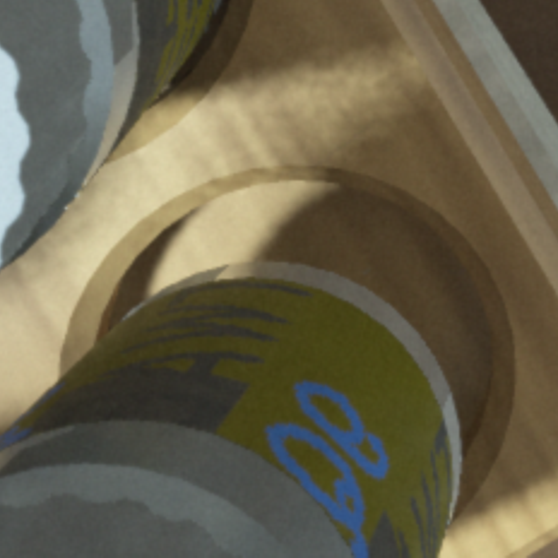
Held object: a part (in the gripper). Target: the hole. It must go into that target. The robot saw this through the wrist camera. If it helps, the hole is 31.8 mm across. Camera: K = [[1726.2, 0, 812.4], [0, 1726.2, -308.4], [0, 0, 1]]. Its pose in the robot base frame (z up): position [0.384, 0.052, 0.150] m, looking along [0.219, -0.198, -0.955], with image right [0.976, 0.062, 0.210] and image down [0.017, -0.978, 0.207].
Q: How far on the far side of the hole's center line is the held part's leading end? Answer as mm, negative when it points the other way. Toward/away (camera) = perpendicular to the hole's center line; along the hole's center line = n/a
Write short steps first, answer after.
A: Leading end at (267, 450), hole at (290, 382)
Gap along the axis ≈ 7.7 mm
Pushed straight in, it lands at (284, 402)
Its miss has a component of 20.6 px away from the camera
Scale that way ≈ 12.31 px/mm
Offset = 20.6 / 12.31 = 1.7 mm
Final answer: 1.7
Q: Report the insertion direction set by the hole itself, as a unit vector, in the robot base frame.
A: [0.08, -0.14, -0.99]
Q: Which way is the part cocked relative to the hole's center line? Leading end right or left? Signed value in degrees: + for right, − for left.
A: 7
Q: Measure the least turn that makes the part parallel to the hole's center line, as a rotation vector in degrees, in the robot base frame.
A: [6, 5, 0]
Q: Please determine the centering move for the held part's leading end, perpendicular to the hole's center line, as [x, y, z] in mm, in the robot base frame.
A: [0.5, 1.6, -0.2]
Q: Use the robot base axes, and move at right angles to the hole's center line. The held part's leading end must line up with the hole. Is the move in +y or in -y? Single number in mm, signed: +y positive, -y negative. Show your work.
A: Move right ≈ -0.1 mm, along [0.95, -0.29, 0.12]
Move away from the camera ≈ -1.7 mm, along [-0.30, -0.95, 0.11]
y: -0.1 × -0.29 + -1.7 × -0.95 = 1.6 mm
Final answer: 1.6
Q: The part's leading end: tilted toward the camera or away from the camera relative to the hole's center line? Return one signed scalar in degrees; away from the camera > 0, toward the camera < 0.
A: 4
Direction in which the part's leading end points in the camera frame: [-0.05, 0.03, 1.00]
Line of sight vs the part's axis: 25°
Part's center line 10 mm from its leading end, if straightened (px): (242, 522)
